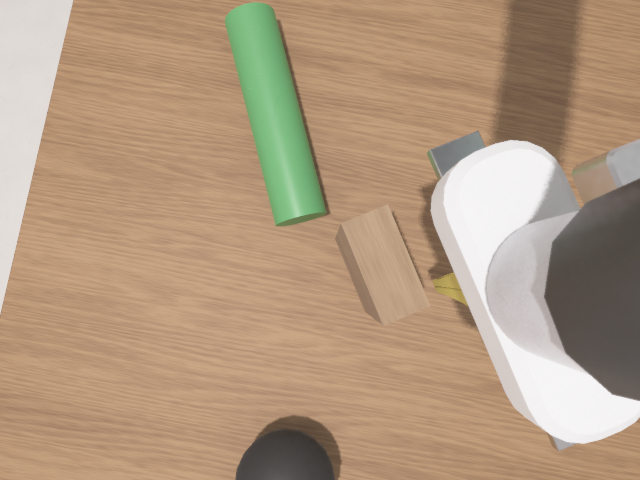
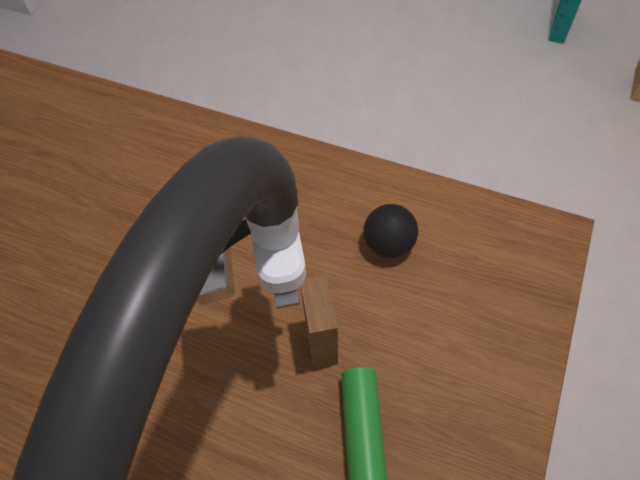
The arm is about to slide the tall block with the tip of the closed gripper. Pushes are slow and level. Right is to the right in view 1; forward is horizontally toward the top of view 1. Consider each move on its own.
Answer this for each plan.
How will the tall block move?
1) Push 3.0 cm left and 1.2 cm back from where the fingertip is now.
It starts to tip over.
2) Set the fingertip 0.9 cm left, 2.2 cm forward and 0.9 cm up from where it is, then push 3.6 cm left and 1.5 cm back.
It starts to tip over.
